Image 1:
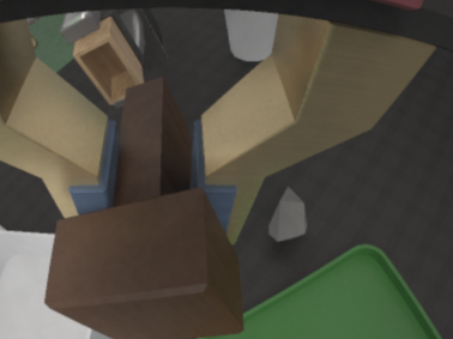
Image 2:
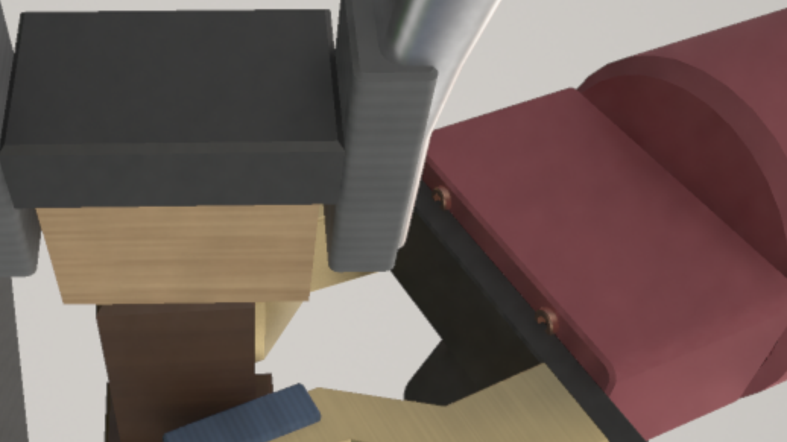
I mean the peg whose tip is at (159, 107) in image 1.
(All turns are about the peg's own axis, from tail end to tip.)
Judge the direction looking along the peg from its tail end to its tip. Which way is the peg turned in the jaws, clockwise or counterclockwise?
counterclockwise
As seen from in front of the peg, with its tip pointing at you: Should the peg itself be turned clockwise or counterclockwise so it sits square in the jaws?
counterclockwise
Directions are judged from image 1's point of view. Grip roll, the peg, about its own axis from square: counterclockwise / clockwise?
counterclockwise
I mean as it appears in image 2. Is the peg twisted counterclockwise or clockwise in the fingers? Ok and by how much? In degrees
clockwise, 21°
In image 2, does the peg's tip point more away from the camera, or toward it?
toward
